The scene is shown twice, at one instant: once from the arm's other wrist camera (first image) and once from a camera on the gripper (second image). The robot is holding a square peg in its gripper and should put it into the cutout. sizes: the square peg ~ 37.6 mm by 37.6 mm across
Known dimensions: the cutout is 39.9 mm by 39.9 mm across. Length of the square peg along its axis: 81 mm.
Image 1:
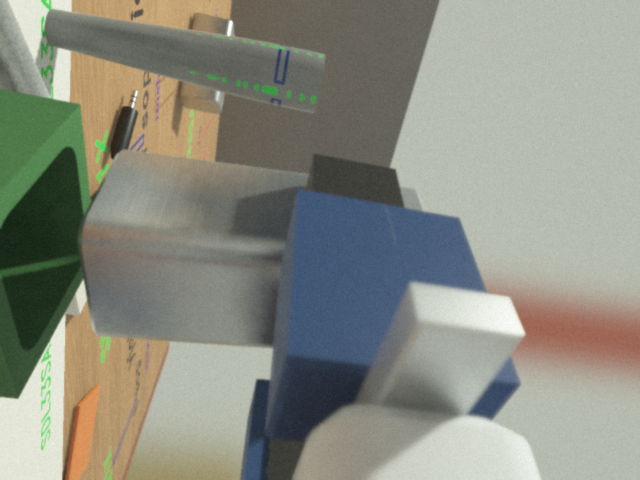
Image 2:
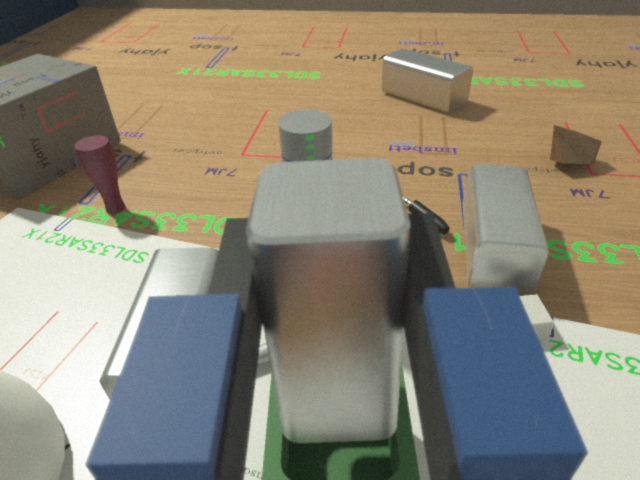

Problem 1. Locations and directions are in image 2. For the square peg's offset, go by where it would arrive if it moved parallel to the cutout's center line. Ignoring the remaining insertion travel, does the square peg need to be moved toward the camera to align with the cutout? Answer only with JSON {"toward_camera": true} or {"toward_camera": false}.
{"toward_camera": true}

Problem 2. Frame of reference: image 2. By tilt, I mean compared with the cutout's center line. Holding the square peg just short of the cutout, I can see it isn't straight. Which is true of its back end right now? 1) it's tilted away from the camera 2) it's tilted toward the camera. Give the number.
1
